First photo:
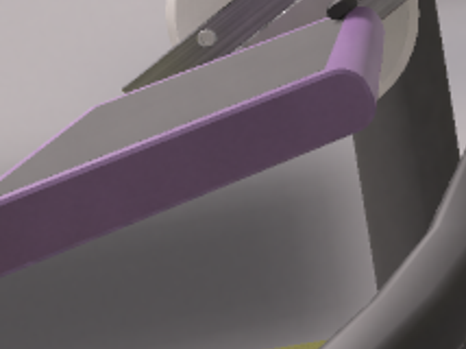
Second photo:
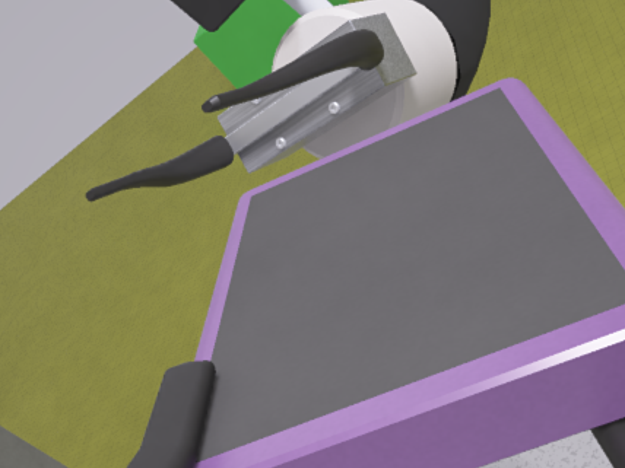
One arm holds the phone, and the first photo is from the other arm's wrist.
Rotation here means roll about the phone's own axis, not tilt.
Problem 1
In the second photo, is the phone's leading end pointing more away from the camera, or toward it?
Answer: Away

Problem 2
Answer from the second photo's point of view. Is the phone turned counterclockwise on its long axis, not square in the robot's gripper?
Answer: Yes

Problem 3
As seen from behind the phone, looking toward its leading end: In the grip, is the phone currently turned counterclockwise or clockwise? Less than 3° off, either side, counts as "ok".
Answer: Counterclockwise

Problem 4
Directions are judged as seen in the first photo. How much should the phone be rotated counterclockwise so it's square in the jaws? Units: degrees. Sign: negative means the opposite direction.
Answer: +18

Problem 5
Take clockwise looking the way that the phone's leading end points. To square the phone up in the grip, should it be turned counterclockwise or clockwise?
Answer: Clockwise
